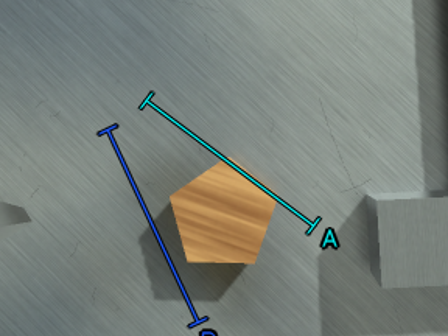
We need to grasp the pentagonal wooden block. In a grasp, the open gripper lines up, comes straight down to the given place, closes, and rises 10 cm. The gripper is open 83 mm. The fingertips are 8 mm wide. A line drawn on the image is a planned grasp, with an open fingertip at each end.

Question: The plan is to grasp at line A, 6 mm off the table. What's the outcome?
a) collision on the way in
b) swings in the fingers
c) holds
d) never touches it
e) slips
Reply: c
